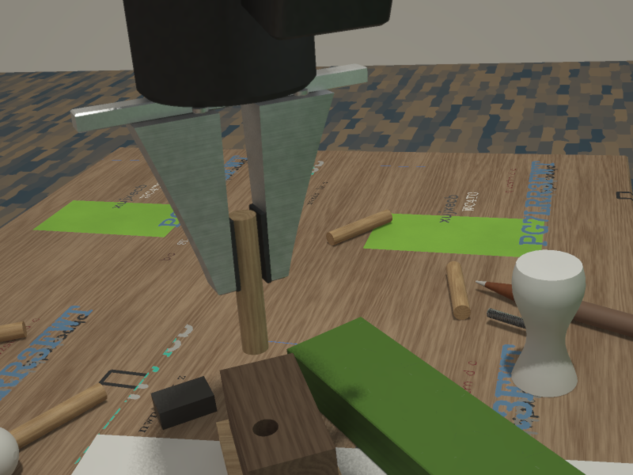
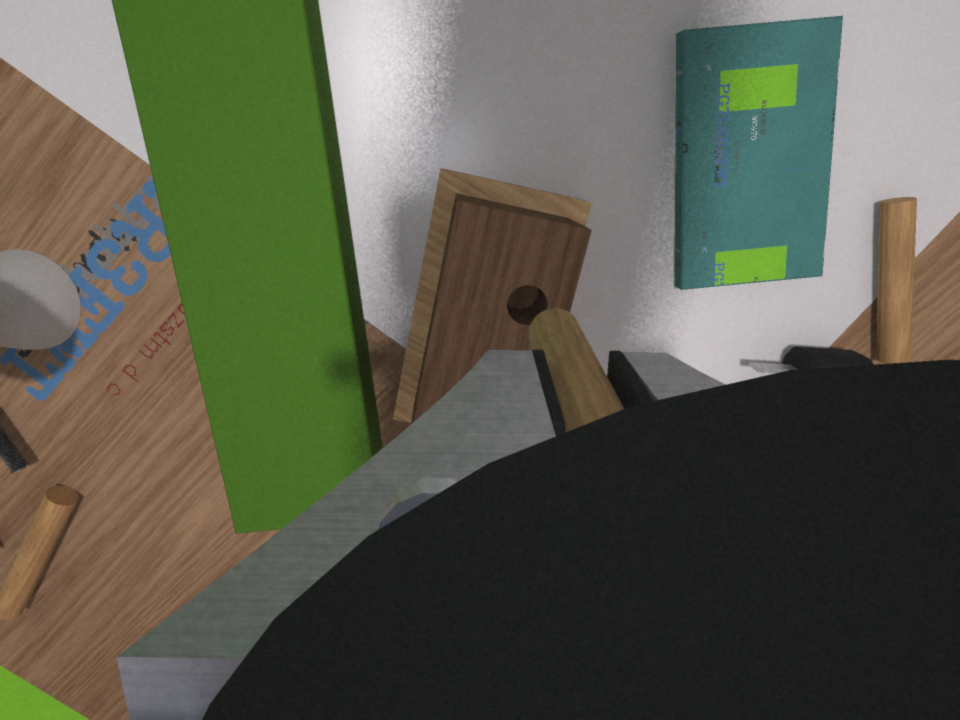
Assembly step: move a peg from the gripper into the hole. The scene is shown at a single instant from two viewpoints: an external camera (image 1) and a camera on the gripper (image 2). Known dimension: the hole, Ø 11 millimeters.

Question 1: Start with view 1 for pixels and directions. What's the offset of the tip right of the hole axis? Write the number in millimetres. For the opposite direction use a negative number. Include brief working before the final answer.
Tip at (255, 347), hole at (265, 427)
Gap along the axis ≈ 42.6 mm
Pushed straight in, it lands at (268, 433)
Its miss has a component of 2.3 px right
Scale that way ≈ 2.42 px/mm
Offset = 2.3 / 2.42 = 1.0 mm
Answer: 1.0
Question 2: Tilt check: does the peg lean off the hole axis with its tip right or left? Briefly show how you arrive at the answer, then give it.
Tip at (255, 347)
50 mm back along its center line: (243, 229)
If it were straight, that would be at (237, 232)
The difference has a component of 5.8 px right
At about 2.77 px/mm, that's 5.8 / 2.77 = 2.1 mm
Its back end leans asin(2.1 / 50) = 2° that way, so its tip points left
Answer: Left
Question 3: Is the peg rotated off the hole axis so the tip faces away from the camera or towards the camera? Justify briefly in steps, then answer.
If it were straight, the peg would be seen about 56° from end-on
It's seen about 58° from end-on
Its back end leans 58 - 56 = 2° away from the camera, so its tip points towards the camera
Answer: Towards
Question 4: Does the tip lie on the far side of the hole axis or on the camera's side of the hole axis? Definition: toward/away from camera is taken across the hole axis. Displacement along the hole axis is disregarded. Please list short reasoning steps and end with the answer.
View 1: tip at (255, 347), hole at (265, 427)
View 2: tip at (554, 332), hole at (527, 305)
Let g be the gap along the axis, d the offset away from view 1's camera, and s the offset to the right in view 1
s ≈ 0.9 mm
In view 1 it looks 30.5 mm out along the axis: 0.77 g + 0.63 d = 30.5
In view 2 it looks 2.2 mm across the axis (right is positive): -0.73 d - 0.68 s = 2.2
Solving: g = 42.8 mm, d = -3.9 mm
Answer: Camera's side
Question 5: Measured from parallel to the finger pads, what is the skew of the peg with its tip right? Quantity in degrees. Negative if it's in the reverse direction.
0
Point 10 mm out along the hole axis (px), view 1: (262, 408)
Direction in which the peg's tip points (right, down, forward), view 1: [0.06, 0.91, 0.40]
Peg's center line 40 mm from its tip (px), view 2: (584, 411)
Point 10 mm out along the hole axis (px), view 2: (532, 314)
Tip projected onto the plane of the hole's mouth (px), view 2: (529, 290)
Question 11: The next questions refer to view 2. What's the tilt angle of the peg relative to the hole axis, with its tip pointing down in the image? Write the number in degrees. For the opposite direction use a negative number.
-1
